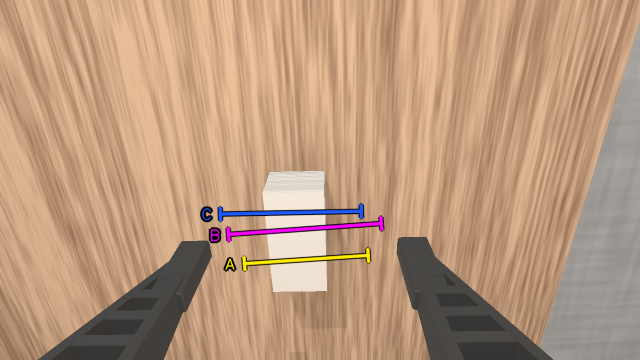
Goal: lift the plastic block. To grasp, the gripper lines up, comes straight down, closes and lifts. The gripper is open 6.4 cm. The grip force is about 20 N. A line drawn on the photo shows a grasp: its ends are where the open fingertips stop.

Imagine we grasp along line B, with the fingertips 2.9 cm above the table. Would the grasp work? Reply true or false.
false
